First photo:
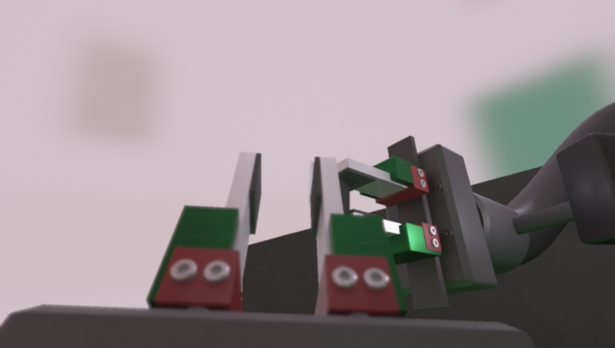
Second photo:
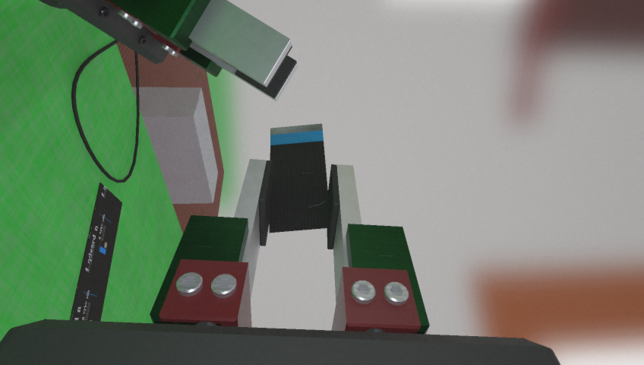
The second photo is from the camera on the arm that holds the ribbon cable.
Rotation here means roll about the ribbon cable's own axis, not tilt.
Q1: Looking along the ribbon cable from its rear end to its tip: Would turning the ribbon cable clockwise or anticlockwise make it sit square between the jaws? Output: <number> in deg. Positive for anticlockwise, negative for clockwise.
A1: -8
